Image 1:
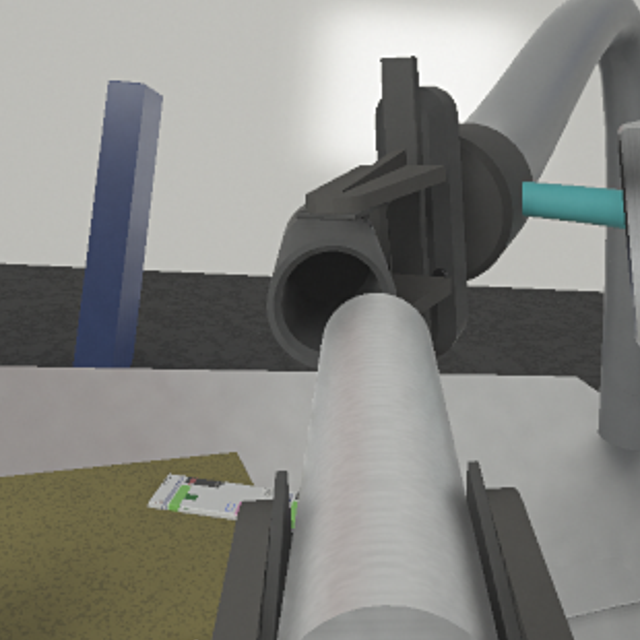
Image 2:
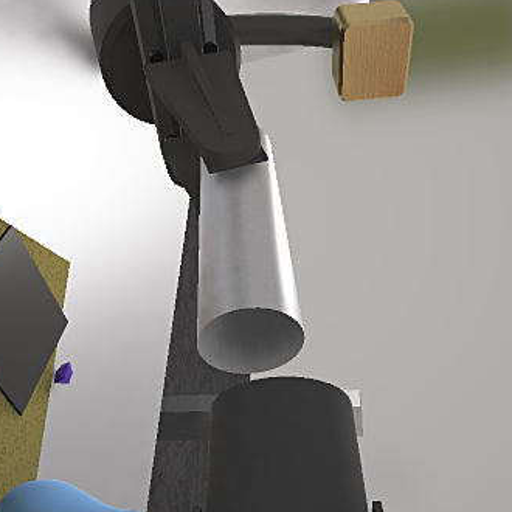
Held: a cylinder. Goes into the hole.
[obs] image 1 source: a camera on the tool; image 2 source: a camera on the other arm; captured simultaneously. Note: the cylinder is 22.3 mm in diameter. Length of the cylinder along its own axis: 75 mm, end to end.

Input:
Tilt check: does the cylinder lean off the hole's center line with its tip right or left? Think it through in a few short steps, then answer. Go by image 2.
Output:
Tip at (251, 342)
50 mm back along its center line: (239, 196)
If it were straight, that would be at (250, 186)
The difference has a component of 11.4 px left
At about 3.55 px/mm, that's 11.4 / 3.55 = 3.2 mm
Its back end leans asin(3.2 / 50) = 4° that way, so its tip points right
Answer: right
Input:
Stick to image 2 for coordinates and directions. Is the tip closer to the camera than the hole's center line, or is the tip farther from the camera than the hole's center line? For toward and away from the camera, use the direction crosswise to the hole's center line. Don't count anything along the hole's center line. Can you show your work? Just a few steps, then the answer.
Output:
Image 2: tip at (251, 342), hole at (281, 411)
Image 1: tip at (376, 346), hole at (332, 304)
Let g be the gap along the axis, d the offset away from image 2's camera, and s the offset to the right in image 2
s ≈ -5.8 mm
In image 2 it looks 13.4 mm out along the axis: 0.91 g - 0.42 d - 0.01 s = 13.4
In image 1 it looks 8.6 mm across the axis (right is positive): -1.0 d - 0.01 s = 8.6
Solving: g = 10.7 mm, d = -8.5 mm
Answer: closer
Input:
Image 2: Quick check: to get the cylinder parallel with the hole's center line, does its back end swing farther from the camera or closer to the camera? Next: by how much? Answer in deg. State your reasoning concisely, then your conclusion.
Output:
Tip at (251, 342)
50 mm back along its center line: (239, 196)
If it were straight, that would be at (250, 186)
The difference has a component of 9.5 px farther from the camera
At about 2.69 px/mm, that's 9.5 / 2.69 = 3.5 mm
Its back end leans asin(3.5 / 50) = 4° that way, so its tip points closer to the camera
Answer: closer, 4 deg
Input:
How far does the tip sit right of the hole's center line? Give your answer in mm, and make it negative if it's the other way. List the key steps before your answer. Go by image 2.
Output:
Tip at (251, 342), hole at (281, 411)
Gap along the axis ≈ 10.8 mm
Pushed straight in, it lands at (251, 392)
Its miss has a component of 29.2 px left
Scale that way ≈ 5.08 px/mm
Offset = 29.2 / 5.08 = 5.7 mm
Answer: -5.7
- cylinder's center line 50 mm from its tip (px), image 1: (382, 524)
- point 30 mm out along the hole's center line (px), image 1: (334, 359)
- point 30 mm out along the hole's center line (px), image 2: (275, 293)
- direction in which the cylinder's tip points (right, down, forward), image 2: [0.08, 0.64, -0.77]
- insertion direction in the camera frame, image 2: [0.02, 0.69, -0.72]
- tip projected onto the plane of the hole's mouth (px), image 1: (372, 327)
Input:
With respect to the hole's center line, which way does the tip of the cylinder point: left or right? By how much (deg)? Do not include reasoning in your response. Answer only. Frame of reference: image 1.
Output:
right, 4 deg
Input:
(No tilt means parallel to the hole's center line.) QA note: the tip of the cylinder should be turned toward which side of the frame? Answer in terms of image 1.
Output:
Left
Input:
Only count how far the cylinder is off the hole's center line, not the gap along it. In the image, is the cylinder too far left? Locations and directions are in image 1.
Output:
No
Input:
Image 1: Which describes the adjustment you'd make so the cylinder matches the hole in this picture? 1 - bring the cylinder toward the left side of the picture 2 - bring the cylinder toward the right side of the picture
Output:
1
